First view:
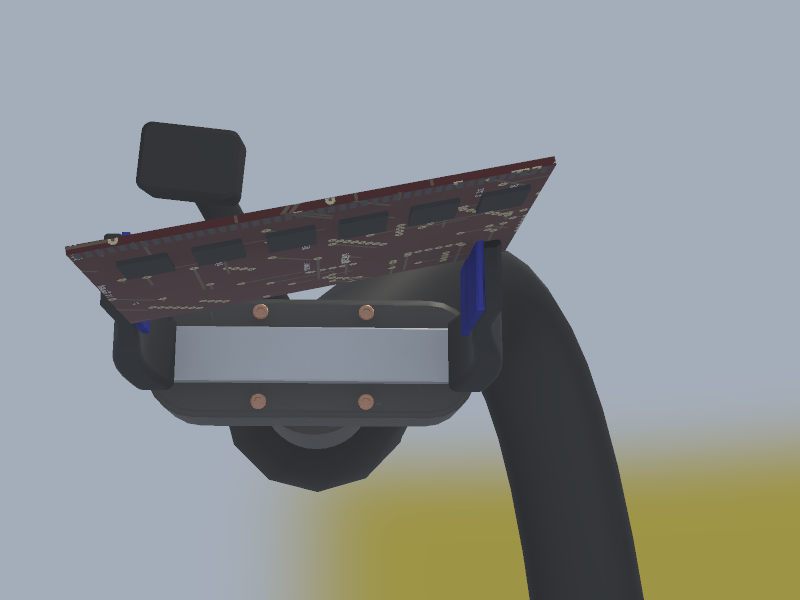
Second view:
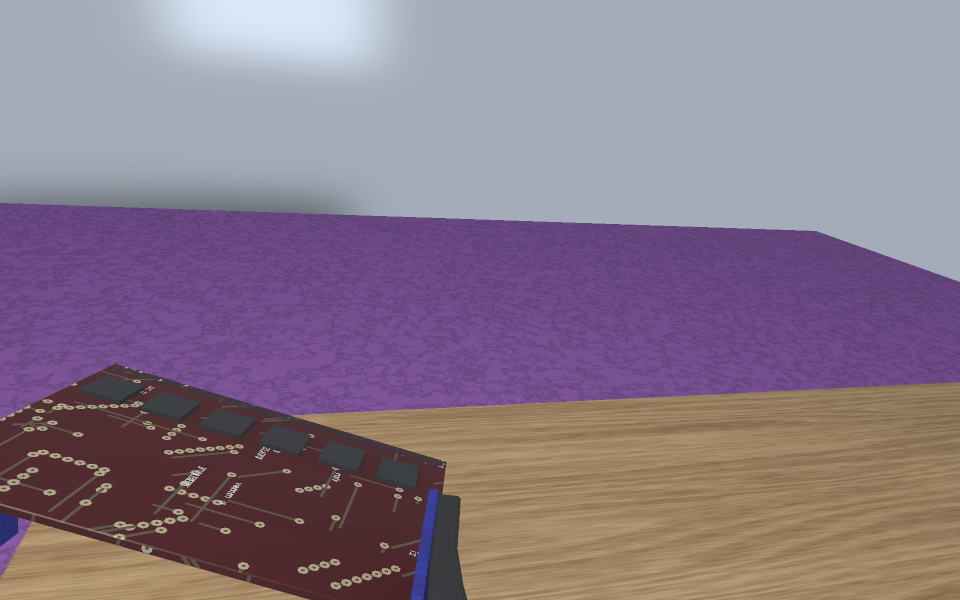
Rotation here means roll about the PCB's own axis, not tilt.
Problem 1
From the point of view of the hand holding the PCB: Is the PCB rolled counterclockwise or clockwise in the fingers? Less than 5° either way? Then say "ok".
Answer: Clockwise
